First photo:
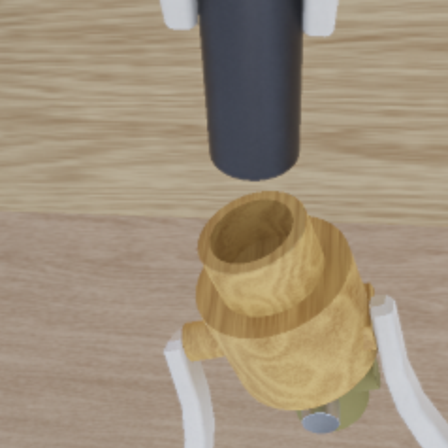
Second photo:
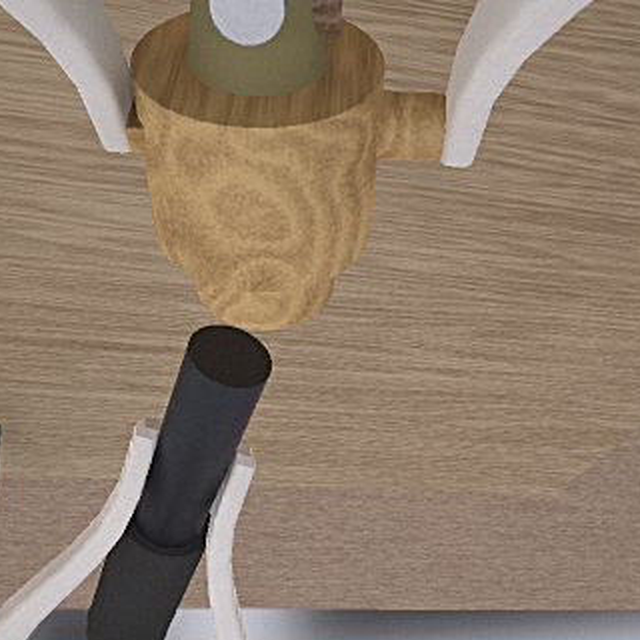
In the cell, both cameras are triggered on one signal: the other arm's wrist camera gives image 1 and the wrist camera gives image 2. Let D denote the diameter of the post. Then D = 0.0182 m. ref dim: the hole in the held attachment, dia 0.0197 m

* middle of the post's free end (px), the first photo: (254, 150)
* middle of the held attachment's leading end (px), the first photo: (250, 230)
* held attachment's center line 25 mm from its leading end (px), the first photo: (285, 303)
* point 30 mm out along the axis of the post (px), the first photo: (257, 252)
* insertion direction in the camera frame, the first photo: [0.01, -0.62, -0.78]
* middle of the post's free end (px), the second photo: (230, 355)
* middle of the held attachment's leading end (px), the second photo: (265, 284)
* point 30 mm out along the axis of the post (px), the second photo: (274, 242)
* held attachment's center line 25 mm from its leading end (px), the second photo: (262, 166)
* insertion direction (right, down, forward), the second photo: [-0.35, 0.59, 0.73]
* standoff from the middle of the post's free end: 21 mm
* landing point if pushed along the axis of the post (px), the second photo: (235, 362)
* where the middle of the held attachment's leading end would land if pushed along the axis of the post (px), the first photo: (248, 155)

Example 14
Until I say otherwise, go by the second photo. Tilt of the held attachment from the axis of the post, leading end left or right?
right

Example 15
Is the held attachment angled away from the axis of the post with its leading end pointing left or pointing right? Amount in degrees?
18.1 deg right

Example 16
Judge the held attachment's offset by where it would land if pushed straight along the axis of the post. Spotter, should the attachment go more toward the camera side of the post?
No

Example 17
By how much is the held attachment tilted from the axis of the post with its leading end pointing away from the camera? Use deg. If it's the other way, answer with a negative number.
+4.9

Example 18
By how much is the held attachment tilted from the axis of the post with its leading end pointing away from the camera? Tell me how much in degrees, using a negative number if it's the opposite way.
+4.9

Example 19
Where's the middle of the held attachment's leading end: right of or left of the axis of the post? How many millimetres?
1 mm right

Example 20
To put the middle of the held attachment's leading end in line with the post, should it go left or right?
left
